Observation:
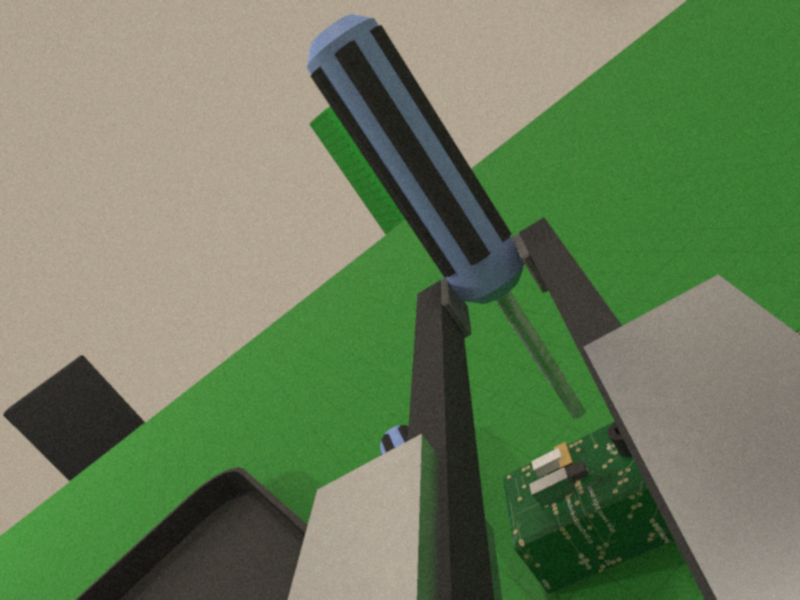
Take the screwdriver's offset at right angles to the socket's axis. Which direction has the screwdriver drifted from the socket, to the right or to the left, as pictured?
It has drifted to the left.
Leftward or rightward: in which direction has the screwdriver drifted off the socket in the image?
Leftward
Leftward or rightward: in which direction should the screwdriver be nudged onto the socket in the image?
Rightward
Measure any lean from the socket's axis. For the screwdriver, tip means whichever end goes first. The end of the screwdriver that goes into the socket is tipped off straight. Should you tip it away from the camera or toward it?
away
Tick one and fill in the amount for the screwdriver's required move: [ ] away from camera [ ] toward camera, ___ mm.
Away from camera, 3.0 mm
